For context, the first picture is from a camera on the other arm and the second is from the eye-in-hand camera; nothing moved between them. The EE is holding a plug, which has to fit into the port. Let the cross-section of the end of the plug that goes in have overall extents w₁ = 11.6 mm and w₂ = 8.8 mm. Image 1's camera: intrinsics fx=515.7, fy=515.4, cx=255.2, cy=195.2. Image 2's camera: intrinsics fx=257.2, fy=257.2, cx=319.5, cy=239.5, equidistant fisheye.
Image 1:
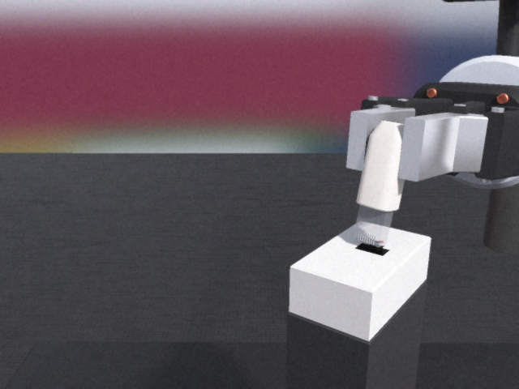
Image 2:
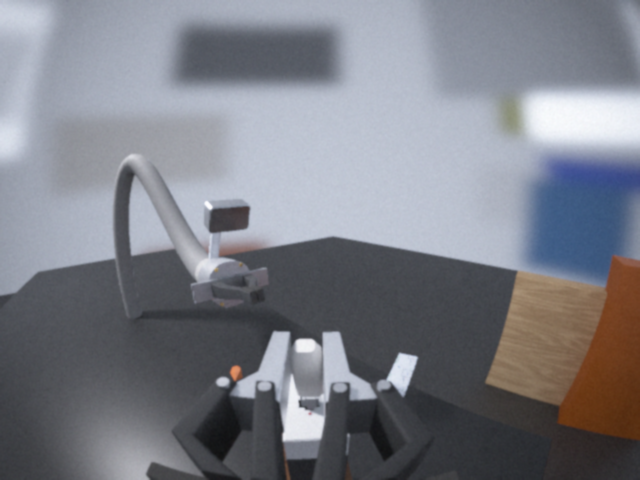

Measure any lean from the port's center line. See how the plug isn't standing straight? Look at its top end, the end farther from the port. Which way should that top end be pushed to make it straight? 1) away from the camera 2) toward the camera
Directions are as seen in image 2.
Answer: 1

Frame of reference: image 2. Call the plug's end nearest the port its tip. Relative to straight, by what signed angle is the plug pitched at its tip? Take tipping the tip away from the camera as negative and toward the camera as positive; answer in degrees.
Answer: -11°

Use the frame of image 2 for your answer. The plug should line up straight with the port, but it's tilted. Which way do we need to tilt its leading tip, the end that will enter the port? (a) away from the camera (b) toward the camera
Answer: b

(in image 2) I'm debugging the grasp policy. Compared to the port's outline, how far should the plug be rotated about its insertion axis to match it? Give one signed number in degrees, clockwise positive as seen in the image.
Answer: -5°

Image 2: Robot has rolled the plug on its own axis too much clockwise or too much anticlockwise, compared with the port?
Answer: clockwise

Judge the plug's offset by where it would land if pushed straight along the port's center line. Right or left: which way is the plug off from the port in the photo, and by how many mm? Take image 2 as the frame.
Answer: Right, 2 mm

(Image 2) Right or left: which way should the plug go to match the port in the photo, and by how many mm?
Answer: Left, 2 mm

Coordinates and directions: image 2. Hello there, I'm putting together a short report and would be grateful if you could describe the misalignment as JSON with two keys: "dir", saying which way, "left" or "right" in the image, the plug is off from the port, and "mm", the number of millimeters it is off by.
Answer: {"dir": "right", "mm": 2}

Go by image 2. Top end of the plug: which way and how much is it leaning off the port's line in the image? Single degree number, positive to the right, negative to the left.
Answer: -3°

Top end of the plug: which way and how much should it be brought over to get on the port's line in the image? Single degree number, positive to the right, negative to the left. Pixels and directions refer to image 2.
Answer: 3°

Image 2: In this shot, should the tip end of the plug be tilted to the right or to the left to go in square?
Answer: It should be tilted to the left.
